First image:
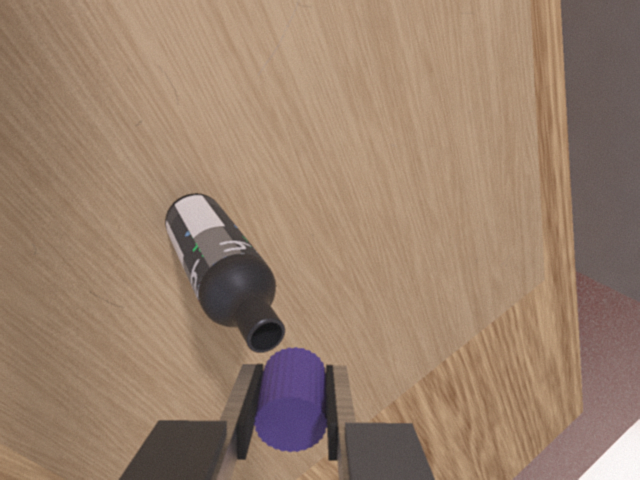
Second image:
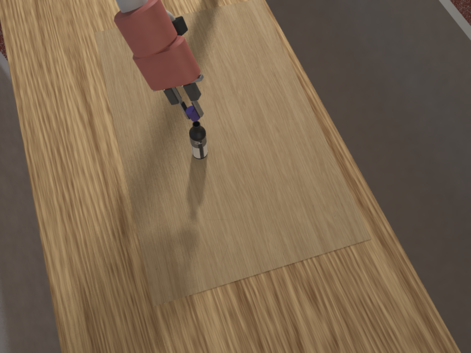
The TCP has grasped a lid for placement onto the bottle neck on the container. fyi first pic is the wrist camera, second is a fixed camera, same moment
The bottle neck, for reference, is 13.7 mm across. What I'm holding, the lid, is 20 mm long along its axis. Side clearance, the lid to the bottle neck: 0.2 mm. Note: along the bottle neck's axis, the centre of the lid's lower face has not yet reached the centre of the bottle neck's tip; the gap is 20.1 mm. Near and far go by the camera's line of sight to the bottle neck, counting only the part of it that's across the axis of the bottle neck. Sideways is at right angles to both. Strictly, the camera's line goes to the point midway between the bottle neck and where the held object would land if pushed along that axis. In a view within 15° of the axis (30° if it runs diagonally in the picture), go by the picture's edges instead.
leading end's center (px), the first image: [294, 372]
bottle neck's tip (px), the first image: [266, 336]
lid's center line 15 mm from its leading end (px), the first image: [291, 411]
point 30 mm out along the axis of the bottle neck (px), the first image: [306, 400]
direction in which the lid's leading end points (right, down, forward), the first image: [0.00, -0.37, 0.93]
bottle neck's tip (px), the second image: [196, 124]
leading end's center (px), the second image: [196, 117]
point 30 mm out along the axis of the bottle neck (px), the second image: [195, 114]
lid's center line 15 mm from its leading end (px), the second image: [191, 111]
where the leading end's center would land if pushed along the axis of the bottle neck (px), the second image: [197, 123]
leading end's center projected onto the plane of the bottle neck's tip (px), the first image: [269, 333]
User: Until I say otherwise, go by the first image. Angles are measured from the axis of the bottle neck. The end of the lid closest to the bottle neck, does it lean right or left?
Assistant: It leans right.
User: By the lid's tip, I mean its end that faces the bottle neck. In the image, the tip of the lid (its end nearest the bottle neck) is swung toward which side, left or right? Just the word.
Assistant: right
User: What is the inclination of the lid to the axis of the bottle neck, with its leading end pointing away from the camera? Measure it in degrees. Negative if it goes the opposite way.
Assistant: 16.0
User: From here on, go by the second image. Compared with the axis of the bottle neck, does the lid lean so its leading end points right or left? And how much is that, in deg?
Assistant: right, 24.9°
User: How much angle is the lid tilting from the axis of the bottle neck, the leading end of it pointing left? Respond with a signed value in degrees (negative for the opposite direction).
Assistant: -24.9
